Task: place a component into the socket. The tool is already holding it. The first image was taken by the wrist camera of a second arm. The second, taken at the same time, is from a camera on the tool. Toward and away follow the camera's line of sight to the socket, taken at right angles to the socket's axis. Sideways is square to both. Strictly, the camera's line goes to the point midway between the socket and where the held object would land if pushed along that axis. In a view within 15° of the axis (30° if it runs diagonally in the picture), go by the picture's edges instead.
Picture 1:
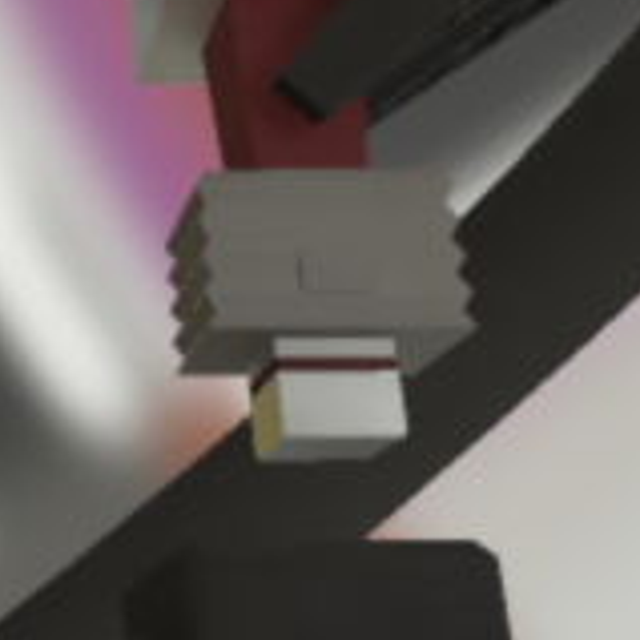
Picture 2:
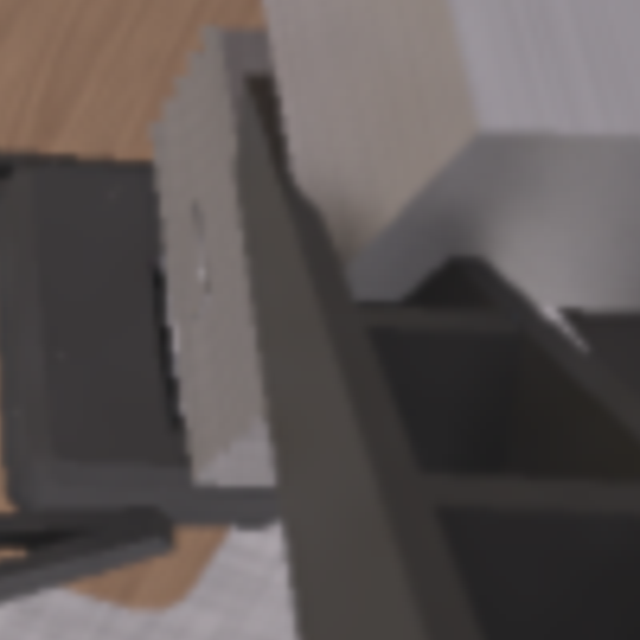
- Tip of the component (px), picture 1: x=328, y=448
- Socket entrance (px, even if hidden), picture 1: x=298, y=570
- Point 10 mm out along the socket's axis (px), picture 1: x=291, y=500
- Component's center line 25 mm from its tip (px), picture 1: x=308, y=284
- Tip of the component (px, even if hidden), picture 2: x=224, y=336
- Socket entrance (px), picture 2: x=222, y=343
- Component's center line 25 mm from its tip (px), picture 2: x=295, y=257
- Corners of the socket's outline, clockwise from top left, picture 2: x=153, y=262, x=269, y=266, x=295, y=429, x=172, y=424
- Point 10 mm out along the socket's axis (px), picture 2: x=246, y=317
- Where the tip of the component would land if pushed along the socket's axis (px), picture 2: x=187, y=378
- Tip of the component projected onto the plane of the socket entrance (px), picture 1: x=342, y=563
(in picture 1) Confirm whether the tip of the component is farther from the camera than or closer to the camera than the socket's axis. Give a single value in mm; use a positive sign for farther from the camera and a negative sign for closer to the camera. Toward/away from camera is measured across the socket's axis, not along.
-2.7
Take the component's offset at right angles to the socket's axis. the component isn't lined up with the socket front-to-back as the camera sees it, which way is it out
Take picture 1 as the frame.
forward, toward the camera
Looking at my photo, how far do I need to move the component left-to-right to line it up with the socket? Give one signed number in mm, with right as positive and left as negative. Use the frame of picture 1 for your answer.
-5.6 mm
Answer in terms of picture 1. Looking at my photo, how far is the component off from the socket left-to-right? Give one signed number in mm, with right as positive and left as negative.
+5.6 mm
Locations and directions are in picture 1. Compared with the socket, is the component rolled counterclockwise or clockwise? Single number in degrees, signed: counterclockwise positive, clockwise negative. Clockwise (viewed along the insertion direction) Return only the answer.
0
